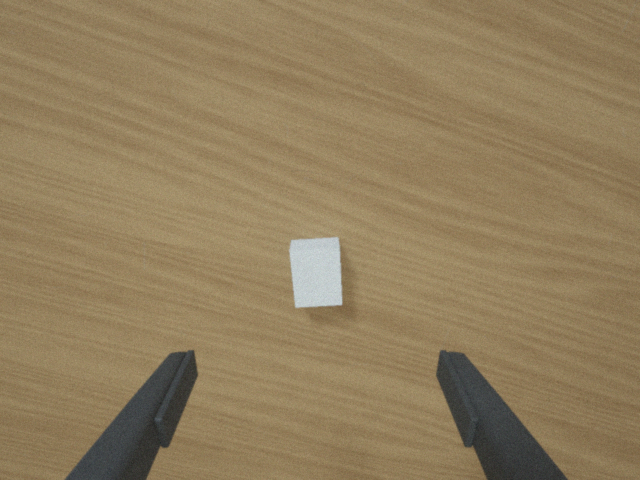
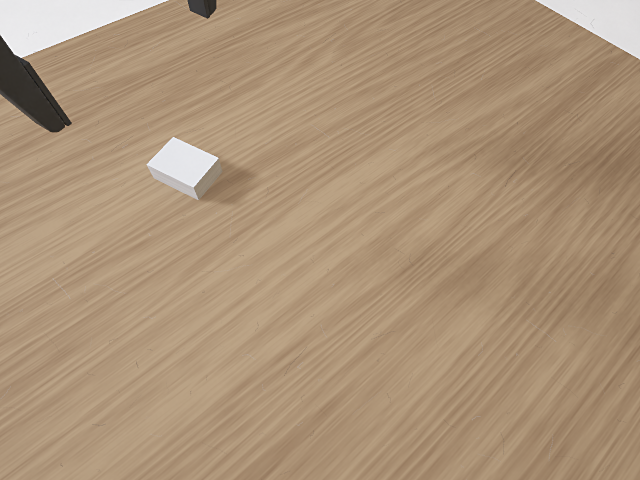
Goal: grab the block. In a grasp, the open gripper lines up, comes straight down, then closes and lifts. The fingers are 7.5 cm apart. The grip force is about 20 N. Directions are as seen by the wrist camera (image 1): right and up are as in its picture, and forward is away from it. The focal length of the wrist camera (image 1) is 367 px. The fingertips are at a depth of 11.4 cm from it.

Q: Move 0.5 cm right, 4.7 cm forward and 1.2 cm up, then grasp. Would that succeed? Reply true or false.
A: false

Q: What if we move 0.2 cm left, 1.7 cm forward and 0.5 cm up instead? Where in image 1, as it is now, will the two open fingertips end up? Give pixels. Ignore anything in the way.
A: [205, 332] and [415, 332]

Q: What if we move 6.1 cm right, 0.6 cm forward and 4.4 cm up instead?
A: [390, 222] and [617, 223]
